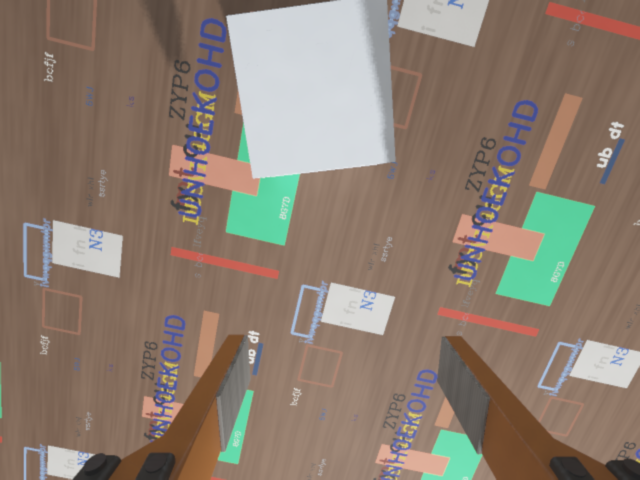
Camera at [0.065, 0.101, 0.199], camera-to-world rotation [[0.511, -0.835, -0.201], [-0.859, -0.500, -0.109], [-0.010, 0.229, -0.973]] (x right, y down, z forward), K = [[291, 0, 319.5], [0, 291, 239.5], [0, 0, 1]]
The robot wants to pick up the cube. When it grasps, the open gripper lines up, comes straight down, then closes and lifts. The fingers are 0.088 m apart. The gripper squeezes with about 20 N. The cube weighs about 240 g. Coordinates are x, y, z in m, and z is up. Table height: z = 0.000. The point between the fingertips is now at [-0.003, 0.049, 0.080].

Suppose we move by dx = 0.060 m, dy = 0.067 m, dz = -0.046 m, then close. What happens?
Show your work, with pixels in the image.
Open fingertips: [213, 168] and [372, 168]
Their height above the table: 0.034 m
Way in: a finger hits the cube at [384, 163].
Answer: A finger hits the cube on the way in.
